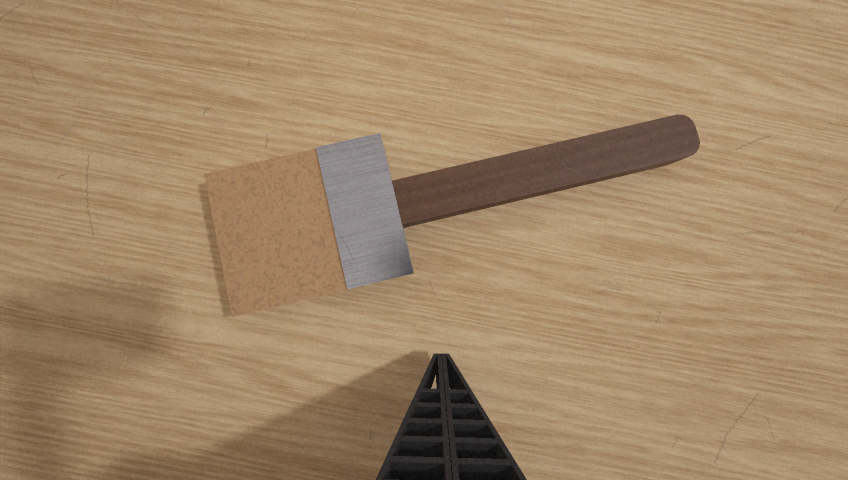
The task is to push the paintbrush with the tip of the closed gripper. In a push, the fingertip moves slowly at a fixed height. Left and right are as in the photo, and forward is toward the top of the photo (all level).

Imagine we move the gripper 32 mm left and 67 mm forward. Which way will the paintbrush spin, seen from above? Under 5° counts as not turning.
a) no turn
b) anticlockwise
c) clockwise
c

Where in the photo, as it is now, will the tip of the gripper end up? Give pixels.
[360, 195]

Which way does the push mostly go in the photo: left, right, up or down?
up

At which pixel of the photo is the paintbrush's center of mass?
[402, 204]
